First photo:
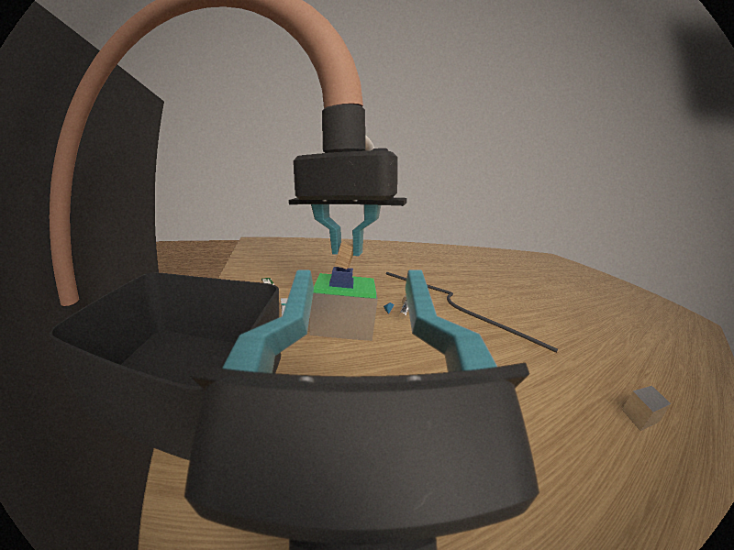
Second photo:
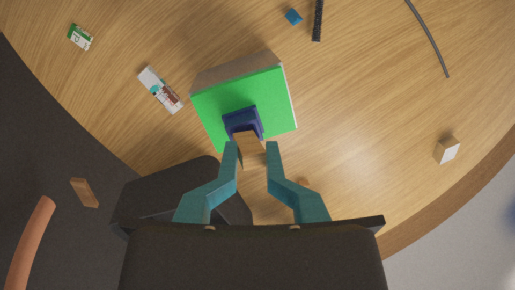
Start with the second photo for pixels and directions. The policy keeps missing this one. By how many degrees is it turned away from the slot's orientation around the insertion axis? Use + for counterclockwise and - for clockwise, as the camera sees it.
-17°
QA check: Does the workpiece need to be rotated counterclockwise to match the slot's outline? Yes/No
Yes
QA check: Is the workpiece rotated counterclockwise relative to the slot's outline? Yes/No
No
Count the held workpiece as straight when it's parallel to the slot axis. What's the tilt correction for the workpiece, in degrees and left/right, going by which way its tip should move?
12° right
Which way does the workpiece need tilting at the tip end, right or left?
Right
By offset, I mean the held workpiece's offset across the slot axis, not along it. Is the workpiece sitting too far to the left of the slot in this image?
Yes
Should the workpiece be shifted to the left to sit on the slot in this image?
No
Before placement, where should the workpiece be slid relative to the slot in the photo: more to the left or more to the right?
It should be slid more to the right.
